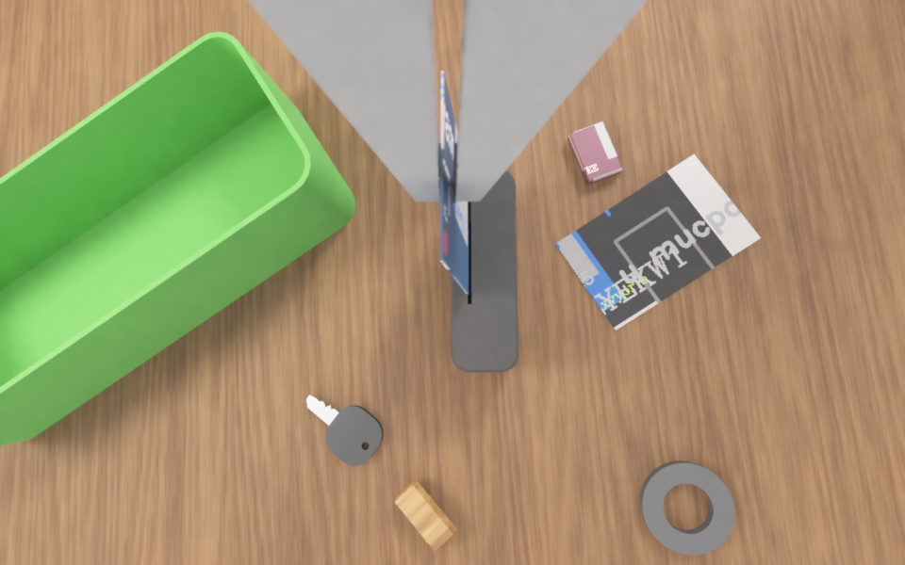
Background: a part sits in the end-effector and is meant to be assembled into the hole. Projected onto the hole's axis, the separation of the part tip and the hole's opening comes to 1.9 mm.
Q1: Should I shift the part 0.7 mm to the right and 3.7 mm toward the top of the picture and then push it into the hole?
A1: No. That move goes the wrong way. Shift the part 0.7 mm to the right and 3.7 mm toward the bottom of the picture. Then guide it straight in.
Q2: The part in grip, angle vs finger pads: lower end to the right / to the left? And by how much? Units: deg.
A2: right, 7 degrees
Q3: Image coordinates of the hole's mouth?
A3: (469, 244)
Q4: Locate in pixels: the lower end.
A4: (467, 235)
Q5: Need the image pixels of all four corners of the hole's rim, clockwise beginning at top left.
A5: (467, 187), (470, 186), (471, 302), (467, 303)
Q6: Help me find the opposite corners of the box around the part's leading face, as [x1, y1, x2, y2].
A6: [466, 180, 468, 291]
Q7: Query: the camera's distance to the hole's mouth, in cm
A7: 21.5 cm
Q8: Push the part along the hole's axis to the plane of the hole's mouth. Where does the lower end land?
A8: (467, 236)
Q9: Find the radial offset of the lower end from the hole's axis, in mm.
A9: 3.7 mm
